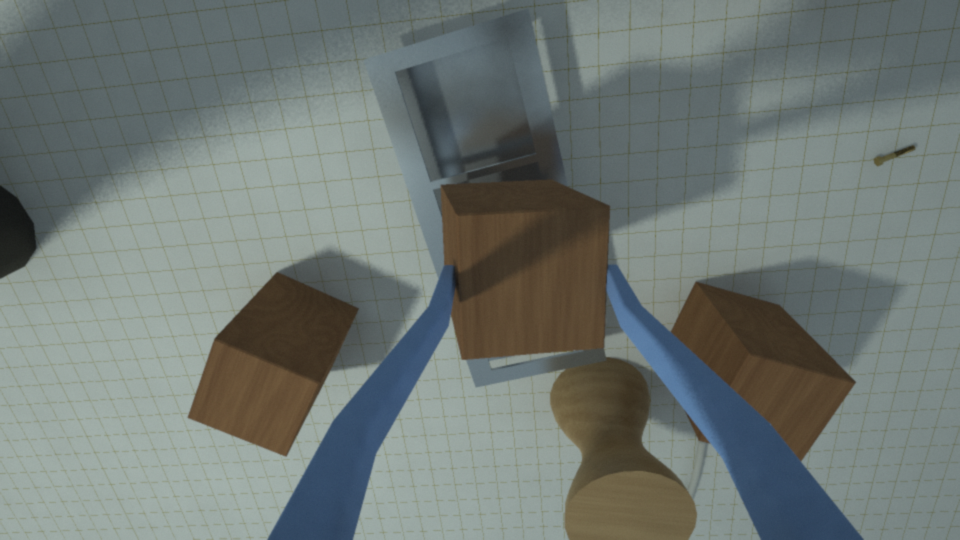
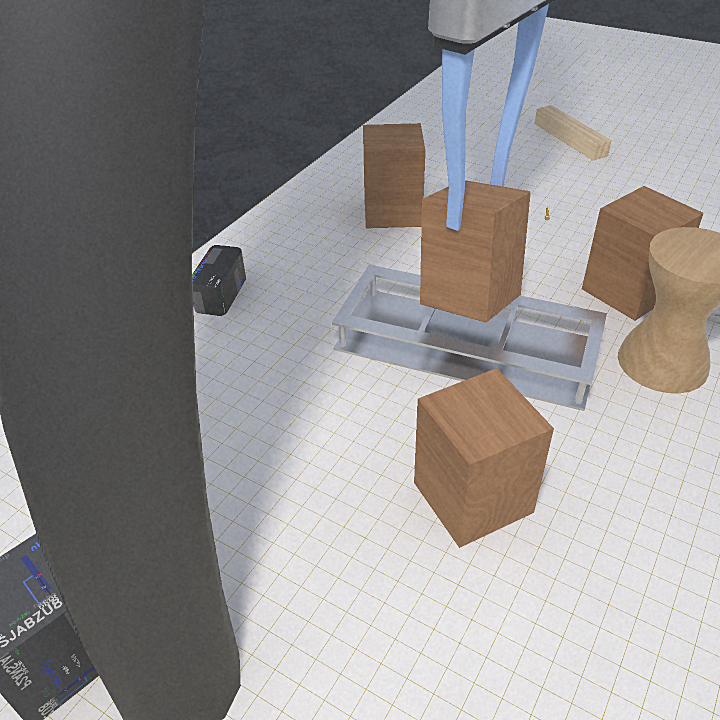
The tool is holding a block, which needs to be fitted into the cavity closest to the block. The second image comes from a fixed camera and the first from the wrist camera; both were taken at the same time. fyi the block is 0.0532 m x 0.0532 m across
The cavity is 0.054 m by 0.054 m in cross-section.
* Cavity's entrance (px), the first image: [498, 225]
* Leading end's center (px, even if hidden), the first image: [497, 236]
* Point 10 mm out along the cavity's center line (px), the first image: [498, 232]
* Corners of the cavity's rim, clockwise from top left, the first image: [432, 189], [537, 161], [561, 260], [463, 283]
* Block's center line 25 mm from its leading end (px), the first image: [507, 249]
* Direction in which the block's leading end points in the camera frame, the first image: [-0.14, -0.28, 0.95]
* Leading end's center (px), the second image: [470, 300]
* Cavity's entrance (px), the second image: [469, 317]
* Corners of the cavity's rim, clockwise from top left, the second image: [444, 289], [513, 303], [496, 348], [423, 331]
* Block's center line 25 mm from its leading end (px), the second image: [472, 268]
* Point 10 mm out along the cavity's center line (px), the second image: [470, 306]
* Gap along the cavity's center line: 0.0163 m
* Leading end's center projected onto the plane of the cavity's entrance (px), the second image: [469, 317]
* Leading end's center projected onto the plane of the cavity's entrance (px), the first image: [498, 225]

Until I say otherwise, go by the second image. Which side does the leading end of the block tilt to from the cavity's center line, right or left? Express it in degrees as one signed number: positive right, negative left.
2.2

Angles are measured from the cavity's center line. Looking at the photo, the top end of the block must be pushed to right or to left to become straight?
right

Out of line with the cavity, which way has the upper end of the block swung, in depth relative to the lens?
Away from the lens

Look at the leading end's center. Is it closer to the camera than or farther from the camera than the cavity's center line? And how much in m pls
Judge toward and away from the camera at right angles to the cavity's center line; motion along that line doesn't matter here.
0.0002 m closer

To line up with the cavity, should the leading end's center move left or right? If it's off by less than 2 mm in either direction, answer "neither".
neither

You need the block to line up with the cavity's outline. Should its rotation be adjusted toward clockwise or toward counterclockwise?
It should be adjusted toward counterclockwise.

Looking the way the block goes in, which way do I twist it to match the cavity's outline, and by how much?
Counterclockwise, 14.6°
